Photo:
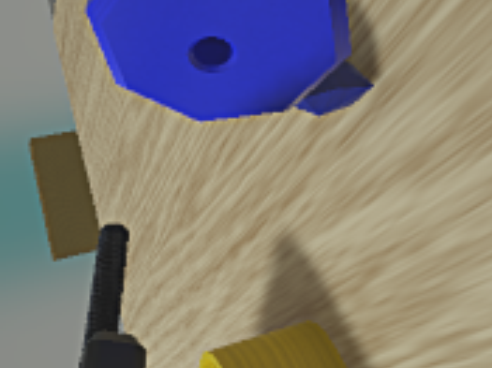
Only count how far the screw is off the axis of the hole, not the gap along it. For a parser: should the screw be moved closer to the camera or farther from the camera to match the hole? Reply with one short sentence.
It should be moved closer to the camera.
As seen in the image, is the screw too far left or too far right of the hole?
Too far left
